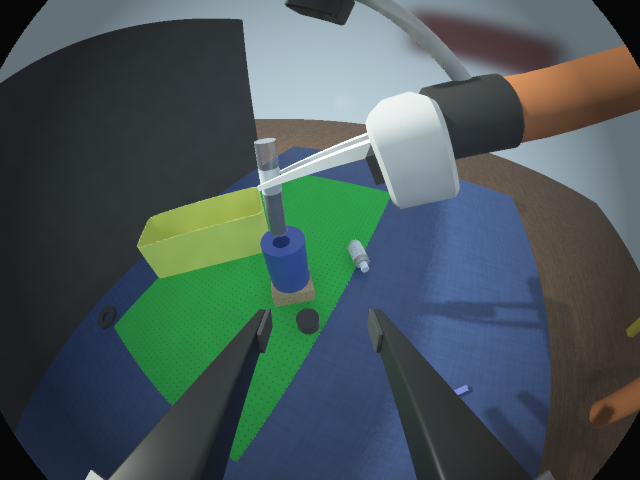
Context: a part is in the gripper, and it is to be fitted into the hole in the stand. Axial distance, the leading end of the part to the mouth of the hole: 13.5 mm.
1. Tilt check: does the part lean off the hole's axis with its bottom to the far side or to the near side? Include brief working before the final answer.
If it were straight, the part would be seen about 51° from end-on
It's seen about 54° from end-on
Its top leans 54 - 51 = 3° to the far side, so its bottom points to the near side
=> Near side

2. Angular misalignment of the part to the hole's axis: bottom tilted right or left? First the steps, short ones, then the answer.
Bottom at (278, 232)
50 mm back along its center line: (272, 190)
If it were straight, that would be at (270, 192)
The difference has a component of 1.4 px right
At about 1.04 px/mm, that's 1.4 / 1.04 = 1.3 mm
Its top leans asin(1.3 / 50) = 1° that way, so its bottom points left
=> Left

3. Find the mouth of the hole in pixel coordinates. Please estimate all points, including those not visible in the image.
(281, 241)

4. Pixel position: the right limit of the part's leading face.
(286, 230)

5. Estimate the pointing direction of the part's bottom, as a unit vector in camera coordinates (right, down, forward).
[0.03, 0.77, 0.64]

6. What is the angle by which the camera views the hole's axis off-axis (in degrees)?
49°

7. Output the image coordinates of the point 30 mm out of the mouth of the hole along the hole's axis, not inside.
(276, 220)

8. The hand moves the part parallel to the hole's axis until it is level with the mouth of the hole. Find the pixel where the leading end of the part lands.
(280, 241)
